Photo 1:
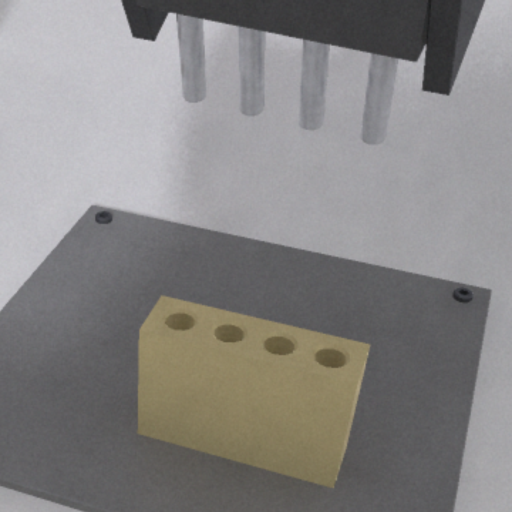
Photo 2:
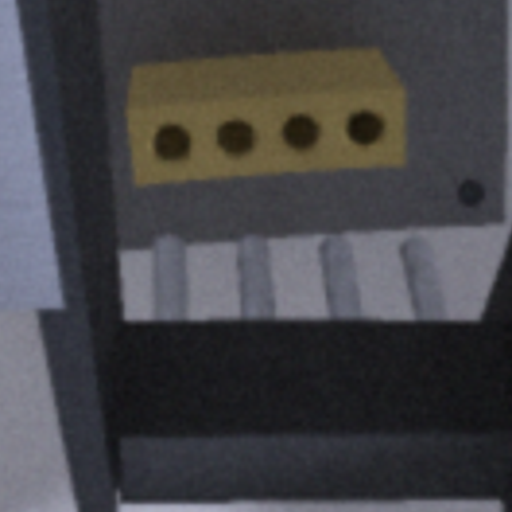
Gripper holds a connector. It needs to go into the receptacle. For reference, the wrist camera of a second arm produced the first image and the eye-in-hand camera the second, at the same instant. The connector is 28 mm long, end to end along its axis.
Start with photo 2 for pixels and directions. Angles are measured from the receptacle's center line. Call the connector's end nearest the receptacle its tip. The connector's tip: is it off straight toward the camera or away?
Toward, by 17.0°.
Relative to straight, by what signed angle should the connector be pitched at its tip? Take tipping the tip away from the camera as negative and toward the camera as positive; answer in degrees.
-17.0°
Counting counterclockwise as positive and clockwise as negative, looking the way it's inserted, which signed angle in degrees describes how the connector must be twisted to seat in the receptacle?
5.4°
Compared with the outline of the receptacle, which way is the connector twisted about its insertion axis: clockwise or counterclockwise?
It's twisted clockwise.
